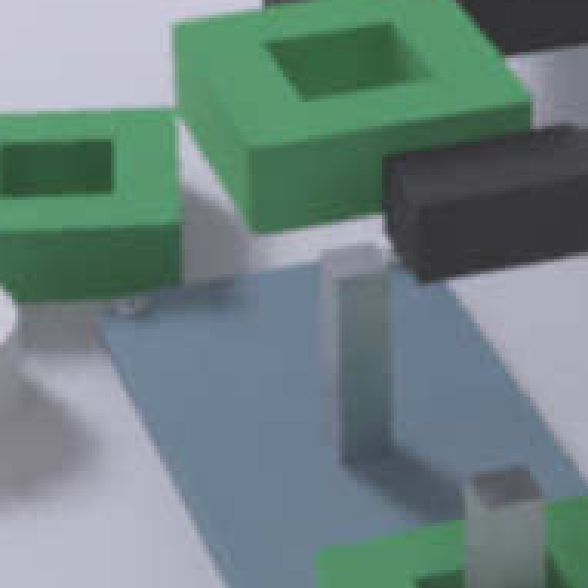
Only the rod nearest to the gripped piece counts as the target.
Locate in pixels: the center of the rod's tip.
(354, 260)

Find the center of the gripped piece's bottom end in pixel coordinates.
(350, 147)

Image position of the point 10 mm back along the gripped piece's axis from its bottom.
(349, 81)

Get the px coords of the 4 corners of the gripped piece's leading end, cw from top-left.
(172, 109), (438, 64), (536, 188), (254, 239)

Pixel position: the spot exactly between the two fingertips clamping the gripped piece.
(335, 127)

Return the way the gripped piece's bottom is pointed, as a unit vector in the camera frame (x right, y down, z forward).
[0.00, 0.89, 0.45]

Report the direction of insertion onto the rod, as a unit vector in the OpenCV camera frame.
[0.00, 0.89, 0.46]

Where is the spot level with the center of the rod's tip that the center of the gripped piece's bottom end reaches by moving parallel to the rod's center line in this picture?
(353, 274)

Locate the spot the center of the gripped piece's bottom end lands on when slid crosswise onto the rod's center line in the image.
(352, 133)

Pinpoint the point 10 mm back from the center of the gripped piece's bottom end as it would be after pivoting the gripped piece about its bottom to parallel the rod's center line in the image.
(349, 82)

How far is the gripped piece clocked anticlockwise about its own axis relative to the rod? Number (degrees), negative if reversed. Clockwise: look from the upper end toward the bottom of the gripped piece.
0

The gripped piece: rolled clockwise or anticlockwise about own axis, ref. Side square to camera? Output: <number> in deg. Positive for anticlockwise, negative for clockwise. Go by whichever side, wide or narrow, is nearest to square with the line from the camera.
18

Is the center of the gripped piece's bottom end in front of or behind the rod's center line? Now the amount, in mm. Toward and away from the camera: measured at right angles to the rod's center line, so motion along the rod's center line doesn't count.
in front, 4.0 mm

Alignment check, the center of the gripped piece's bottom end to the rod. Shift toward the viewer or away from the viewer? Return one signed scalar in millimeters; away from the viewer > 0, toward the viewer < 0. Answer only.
4.0

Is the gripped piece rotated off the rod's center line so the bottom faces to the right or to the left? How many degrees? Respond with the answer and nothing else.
0°

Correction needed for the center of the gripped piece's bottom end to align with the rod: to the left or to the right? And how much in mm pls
right, 0.3 mm

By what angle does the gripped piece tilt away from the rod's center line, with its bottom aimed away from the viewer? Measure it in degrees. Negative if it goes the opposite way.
0
